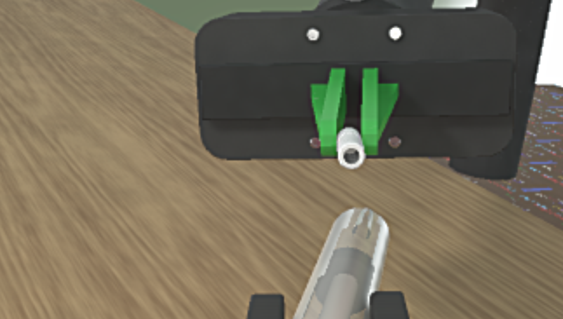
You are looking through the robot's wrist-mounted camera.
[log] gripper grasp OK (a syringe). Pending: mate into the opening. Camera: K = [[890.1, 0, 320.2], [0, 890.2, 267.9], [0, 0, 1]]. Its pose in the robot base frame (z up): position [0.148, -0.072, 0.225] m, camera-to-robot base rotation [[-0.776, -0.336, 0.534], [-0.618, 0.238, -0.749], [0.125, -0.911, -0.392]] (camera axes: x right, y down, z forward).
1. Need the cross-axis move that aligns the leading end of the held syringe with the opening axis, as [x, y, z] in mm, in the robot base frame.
[3.1, 1.7, 6.9]
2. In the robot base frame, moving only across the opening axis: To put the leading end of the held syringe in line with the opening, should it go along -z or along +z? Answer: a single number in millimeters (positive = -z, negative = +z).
-6.9
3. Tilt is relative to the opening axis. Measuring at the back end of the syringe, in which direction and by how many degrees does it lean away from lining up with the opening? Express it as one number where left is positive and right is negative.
+8°
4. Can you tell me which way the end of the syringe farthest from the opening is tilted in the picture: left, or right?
Left
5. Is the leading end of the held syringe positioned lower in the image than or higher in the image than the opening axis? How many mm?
Lower, 7.3 mm
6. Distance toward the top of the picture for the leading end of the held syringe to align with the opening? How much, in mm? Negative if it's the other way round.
+7.3
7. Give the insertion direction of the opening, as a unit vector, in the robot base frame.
[0.61, -0.79, -0.08]
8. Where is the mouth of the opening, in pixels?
(351, 156)
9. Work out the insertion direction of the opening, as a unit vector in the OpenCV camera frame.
[0.00, -0.32, 0.95]
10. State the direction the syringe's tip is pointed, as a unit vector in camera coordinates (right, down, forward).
[0.13, -0.33, 0.93]
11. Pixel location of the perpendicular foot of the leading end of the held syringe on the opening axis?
(356, 185)
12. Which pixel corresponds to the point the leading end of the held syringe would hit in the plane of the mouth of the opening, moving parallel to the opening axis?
(360, 181)
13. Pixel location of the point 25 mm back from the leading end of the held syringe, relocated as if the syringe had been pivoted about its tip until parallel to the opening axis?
(372, 244)
